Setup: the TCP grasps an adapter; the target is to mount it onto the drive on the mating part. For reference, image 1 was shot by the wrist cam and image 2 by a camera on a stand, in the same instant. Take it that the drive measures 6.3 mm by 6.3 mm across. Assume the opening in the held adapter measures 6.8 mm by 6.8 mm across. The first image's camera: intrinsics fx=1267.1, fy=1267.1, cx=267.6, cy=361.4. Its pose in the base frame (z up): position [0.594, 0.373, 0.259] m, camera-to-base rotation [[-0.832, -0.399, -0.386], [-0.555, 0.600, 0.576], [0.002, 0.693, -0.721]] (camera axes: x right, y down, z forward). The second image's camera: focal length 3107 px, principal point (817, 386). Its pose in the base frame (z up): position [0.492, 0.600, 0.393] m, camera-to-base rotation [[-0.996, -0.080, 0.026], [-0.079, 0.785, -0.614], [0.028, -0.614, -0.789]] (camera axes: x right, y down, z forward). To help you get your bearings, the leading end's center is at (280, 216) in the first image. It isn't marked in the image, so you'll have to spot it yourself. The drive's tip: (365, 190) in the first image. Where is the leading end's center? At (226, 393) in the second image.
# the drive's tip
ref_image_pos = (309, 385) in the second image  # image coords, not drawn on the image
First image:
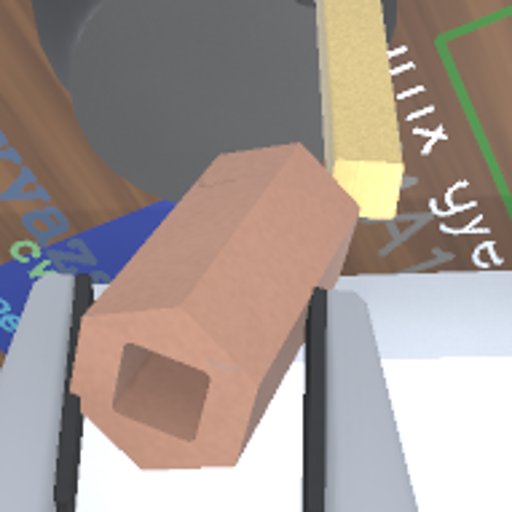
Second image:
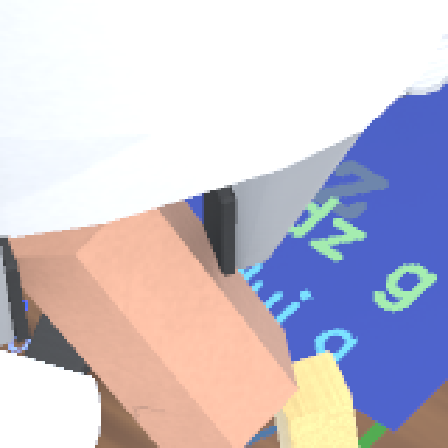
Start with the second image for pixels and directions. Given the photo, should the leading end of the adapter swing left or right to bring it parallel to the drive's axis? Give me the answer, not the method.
left
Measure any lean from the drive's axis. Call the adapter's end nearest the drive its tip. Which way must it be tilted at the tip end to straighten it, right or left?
left
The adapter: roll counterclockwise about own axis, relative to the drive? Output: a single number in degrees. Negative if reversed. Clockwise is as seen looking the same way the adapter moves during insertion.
-8
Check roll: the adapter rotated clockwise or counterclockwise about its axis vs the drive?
clockwise
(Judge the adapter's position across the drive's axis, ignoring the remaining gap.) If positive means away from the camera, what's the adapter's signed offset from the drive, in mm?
-2.2 mm
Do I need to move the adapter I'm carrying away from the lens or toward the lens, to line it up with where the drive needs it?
I need to move it away from the lens.
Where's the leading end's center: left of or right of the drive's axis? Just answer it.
left
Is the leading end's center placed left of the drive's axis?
yes
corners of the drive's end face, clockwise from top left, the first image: (335, 159), (404, 163), (394, 219), (327, 215)
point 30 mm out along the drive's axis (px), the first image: (387, 425)
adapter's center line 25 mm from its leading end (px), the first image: (181, 361)
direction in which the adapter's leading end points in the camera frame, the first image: [0.31, -0.53, 0.79]
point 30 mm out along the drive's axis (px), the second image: (274, 170)
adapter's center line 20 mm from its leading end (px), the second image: (118, 259)
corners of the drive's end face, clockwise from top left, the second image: (265, 371), (330, 350), (353, 399), (287, 421)
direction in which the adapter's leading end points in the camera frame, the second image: [0.32, 0.58, 0.75]
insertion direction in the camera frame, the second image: [-0.03, 0.61, 0.79]
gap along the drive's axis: 3.8 mm
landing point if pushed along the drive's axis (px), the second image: (231, 418)
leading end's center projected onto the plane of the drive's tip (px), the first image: (280, 191)
